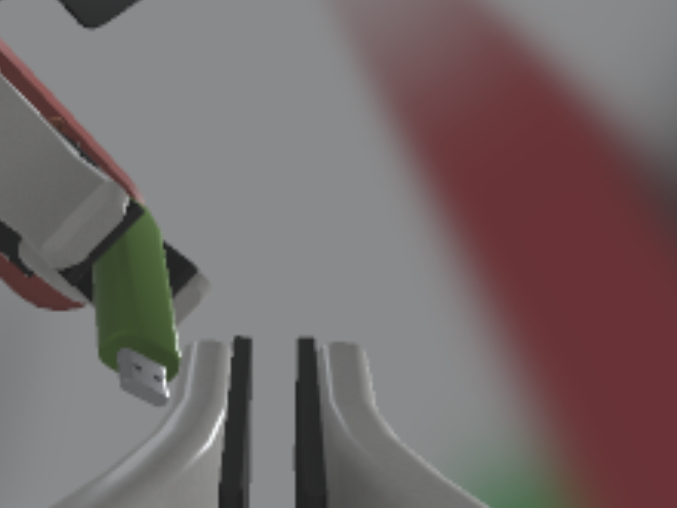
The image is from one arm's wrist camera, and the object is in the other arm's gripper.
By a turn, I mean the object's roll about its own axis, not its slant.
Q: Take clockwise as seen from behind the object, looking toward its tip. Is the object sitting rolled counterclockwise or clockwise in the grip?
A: clockwise

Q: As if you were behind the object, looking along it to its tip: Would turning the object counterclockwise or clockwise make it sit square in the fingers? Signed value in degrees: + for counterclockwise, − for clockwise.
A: 15
